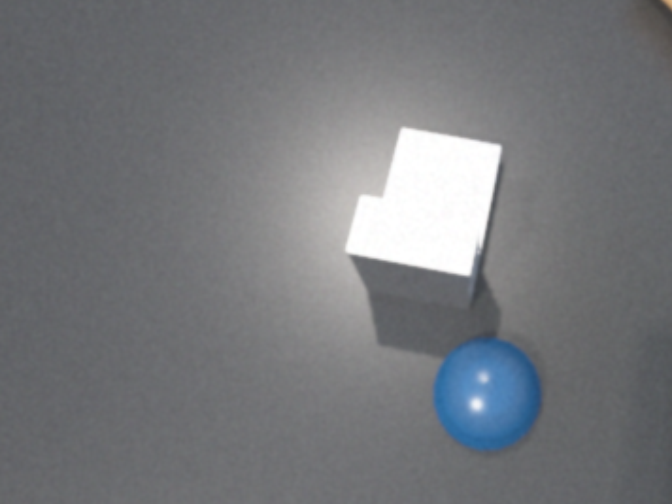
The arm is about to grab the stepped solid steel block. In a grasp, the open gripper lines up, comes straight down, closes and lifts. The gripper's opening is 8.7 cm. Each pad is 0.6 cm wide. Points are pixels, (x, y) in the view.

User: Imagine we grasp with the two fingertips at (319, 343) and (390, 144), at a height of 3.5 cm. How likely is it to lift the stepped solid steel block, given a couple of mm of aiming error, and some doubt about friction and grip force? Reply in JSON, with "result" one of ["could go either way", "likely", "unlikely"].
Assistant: {"result": "could go either way"}
